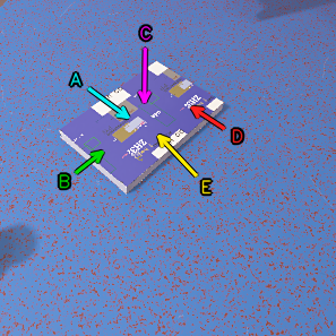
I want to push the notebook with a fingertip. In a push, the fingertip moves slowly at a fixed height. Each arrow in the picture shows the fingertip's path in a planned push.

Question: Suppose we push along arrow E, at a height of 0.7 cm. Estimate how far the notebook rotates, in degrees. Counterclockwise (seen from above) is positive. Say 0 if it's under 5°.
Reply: 0
